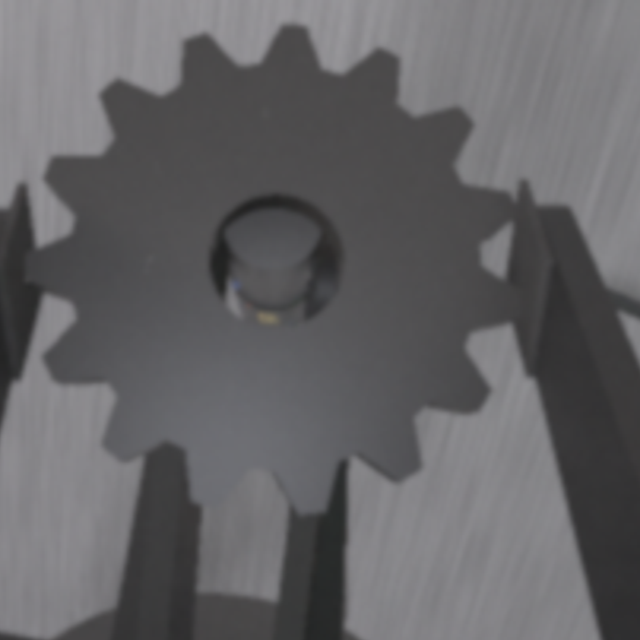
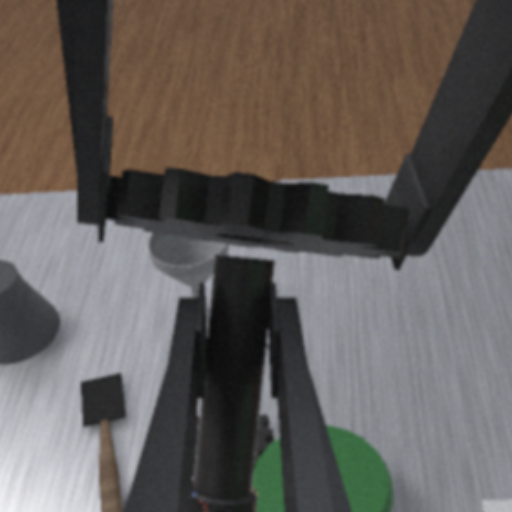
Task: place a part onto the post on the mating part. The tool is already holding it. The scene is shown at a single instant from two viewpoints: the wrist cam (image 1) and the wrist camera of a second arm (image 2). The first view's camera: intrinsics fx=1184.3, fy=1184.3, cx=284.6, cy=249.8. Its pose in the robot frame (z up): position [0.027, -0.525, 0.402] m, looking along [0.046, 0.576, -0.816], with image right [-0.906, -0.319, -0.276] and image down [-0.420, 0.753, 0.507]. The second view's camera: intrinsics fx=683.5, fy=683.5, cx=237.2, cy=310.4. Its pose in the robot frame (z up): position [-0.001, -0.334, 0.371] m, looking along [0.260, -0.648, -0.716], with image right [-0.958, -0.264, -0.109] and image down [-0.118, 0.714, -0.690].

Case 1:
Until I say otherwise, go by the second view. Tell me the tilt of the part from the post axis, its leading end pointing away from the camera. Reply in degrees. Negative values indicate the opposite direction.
-3

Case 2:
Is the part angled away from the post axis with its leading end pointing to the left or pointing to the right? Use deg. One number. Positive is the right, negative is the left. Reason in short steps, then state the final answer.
Leading end at [254, 239]
10 mm back along its center line: [260, 191]
If it were straight, that would be at [258, 190]
The difference has a component of 1.3 px to the right
At about 4.91 px/mm, that's 1.3 / 4.91 = 0.3 mm
Its tail end leans asin(0.3 / 10) = 2° that way, so its leading end points to the left
Answer: -2

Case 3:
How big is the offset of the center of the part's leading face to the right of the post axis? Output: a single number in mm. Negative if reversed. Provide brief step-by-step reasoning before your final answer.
Leading end at [254, 239], post at [245, 257]
Gap along the axis ≈ 3.9 mm
Pushed straight on, it lands at [252, 258]
Its miss has a component of 7.3 px to the right
Scale that way ≈ 4.75 px/mm
Offset = 7.3 / 4.75 = 1.5 mm
Answer: 1.5

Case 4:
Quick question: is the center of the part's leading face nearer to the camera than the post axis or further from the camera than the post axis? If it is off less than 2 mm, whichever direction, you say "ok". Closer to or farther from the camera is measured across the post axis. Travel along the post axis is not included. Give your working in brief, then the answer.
Leading end at [254, 239], post at [245, 257]
Gap along the axis ≈ 3.9 mm
Pushed straight on, it lands at [252, 258]
Its miss has a component of 0.6 px nearer to the camera
Scale that way ≈ 0.09 px/mm
Offset = 0.6 / 0.09 = 6.7 mm
Answer: Nearer
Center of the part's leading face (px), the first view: [274, 271]
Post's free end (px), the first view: [272, 220]
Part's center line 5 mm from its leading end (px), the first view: [275, 264]
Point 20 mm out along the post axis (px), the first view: [272, 193]
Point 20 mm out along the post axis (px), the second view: [254, 163]
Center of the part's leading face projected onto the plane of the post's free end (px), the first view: [274, 274]

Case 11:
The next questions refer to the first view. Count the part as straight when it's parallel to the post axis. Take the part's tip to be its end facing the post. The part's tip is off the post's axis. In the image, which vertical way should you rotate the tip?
Up

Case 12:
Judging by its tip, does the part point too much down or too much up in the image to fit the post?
down
